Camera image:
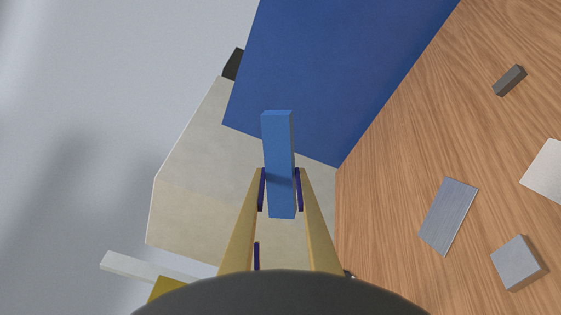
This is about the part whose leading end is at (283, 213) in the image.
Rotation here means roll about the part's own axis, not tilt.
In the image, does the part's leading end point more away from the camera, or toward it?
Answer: away

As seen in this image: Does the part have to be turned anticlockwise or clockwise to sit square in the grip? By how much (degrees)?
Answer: anticlockwise, 11°

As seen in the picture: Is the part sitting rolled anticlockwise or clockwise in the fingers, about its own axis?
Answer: clockwise
